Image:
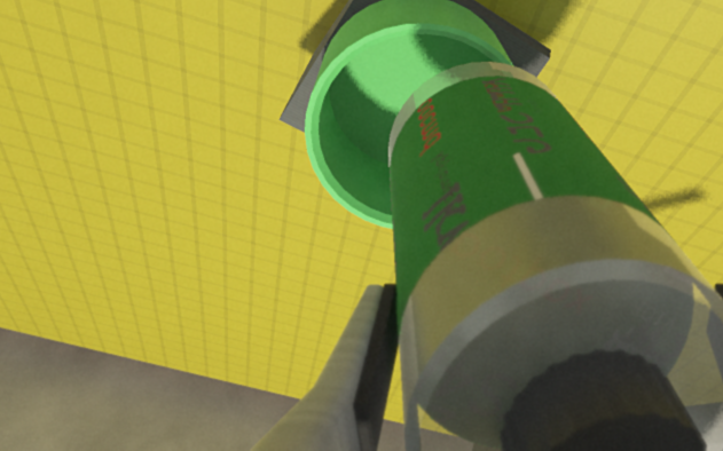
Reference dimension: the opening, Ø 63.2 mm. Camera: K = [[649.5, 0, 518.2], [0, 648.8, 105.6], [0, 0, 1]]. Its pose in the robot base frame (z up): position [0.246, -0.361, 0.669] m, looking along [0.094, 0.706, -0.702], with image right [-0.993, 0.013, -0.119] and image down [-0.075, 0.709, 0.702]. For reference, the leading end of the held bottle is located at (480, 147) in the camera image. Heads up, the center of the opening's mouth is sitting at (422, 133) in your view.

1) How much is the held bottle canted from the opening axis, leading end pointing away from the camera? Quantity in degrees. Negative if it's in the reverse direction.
1
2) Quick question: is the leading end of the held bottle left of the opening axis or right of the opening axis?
Right
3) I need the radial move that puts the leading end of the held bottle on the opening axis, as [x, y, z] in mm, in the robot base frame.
[16.2, -2.8, 4.2]
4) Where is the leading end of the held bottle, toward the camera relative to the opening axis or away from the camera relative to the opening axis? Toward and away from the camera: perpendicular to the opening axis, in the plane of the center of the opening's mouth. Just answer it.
Away
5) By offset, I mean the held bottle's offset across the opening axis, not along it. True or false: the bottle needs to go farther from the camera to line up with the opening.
False
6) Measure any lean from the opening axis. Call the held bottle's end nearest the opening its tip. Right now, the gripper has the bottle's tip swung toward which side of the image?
Left
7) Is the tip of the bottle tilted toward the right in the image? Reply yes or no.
no
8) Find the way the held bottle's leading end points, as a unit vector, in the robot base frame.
[0.32, 0.41, -0.85]
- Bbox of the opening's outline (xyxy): [318, 36, 521, 221]
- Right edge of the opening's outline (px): (520, 112)
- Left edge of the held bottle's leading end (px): (397, 166)
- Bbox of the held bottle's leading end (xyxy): [395, 67, 561, 221]
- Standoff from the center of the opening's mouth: 10.2 mm
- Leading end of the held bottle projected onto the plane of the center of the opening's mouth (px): (476, 134)
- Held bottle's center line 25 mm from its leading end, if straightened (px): (492, 185)
